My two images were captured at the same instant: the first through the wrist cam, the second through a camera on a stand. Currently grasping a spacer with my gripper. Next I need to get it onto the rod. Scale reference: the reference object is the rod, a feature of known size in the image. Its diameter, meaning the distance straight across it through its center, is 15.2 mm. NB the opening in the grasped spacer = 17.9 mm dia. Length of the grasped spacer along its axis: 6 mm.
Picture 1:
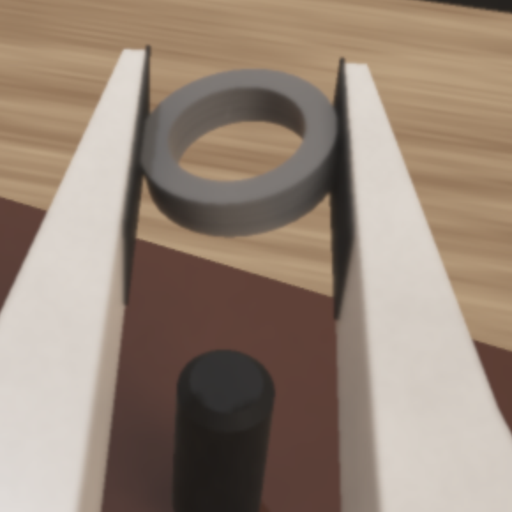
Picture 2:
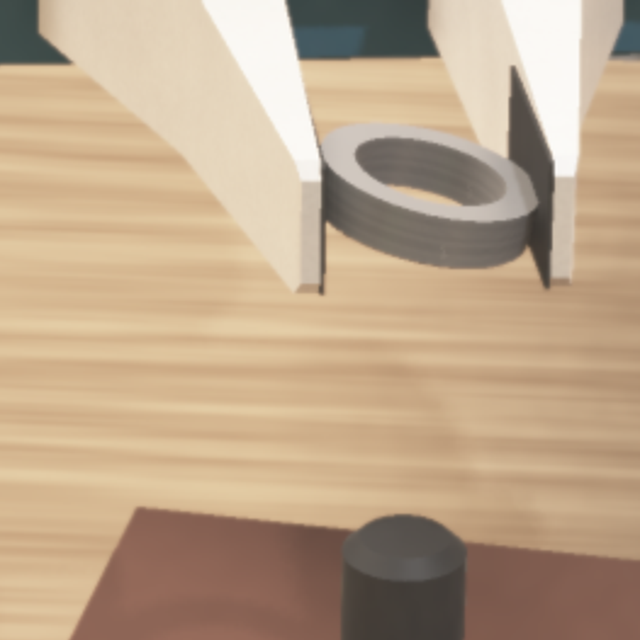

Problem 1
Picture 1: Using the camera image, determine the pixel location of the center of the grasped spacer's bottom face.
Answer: (243, 166)
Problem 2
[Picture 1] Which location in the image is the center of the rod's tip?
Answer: (226, 381)
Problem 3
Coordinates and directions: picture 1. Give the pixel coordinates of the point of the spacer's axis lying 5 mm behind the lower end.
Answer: (237, 138)
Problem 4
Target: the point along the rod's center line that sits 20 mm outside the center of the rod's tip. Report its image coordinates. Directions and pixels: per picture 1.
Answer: (234, 296)
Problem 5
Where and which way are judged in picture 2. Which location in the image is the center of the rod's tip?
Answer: (404, 536)
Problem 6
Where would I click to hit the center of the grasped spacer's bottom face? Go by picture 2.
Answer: (418, 219)
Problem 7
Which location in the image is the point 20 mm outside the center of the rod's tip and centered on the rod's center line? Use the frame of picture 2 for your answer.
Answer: (408, 387)
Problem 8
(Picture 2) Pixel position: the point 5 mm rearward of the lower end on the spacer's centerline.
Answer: (428, 180)
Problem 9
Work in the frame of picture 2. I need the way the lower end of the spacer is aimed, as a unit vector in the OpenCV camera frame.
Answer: [-0.24, 0.84, 0.48]
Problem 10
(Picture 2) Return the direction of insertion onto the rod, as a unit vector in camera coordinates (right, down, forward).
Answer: [-0.04, 0.85, 0.52]
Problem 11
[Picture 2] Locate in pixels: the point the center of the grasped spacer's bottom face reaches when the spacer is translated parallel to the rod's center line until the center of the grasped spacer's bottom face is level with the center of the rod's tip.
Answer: (409, 546)
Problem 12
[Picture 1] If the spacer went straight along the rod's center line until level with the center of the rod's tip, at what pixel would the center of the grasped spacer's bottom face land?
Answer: (225, 367)
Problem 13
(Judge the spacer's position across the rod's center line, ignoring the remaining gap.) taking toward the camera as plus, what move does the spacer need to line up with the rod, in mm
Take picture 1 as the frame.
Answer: +2.6 mm
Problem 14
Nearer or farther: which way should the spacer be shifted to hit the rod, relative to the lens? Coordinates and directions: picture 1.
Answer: Nearer
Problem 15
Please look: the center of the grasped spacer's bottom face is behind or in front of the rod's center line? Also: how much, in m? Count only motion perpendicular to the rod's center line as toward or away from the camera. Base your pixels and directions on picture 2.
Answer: 0.0026 m in front
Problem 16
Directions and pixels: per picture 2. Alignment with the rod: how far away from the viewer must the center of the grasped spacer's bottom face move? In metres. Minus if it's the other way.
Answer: 0.0026
